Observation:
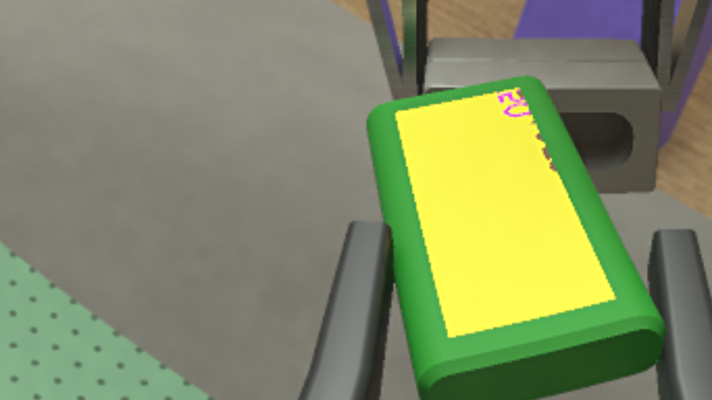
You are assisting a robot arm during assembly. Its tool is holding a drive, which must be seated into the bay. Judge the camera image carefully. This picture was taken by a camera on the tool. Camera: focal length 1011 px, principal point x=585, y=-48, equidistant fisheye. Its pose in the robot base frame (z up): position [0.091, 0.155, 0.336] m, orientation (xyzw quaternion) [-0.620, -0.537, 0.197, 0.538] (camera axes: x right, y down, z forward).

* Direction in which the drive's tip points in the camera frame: [-0.28, -0.38, 0.88]
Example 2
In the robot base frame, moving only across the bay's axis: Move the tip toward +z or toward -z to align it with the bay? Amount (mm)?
-z, 2.4 mm
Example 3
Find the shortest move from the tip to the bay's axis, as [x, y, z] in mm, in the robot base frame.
[5.5, 15.6, -2.4]
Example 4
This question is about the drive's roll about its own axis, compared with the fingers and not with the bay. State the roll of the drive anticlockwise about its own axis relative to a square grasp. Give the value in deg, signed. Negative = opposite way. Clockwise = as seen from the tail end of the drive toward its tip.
7
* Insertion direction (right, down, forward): [-0.11, -0.23, 0.97]
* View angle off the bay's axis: 24°
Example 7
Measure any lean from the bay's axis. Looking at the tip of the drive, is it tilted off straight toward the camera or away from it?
Toward
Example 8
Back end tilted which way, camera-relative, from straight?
Away from the camera.
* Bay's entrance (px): x=542, y=142
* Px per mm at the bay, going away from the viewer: 5.1
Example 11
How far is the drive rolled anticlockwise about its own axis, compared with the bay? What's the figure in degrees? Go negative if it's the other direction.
8
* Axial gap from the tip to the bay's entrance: 2.8 mm
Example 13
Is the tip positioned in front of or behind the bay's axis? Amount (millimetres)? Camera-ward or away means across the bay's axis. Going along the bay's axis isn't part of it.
In front, 8.3 mm
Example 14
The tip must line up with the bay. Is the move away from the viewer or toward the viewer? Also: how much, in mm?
Away, 8.3 mm
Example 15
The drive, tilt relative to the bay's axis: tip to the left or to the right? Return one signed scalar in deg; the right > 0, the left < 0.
-9
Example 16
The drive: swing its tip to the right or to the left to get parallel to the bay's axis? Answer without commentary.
Right
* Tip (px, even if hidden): x=456, y=111
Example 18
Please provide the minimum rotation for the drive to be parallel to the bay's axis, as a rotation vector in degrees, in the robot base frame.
[0, -6, -12]
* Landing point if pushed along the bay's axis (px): x=456, y=105
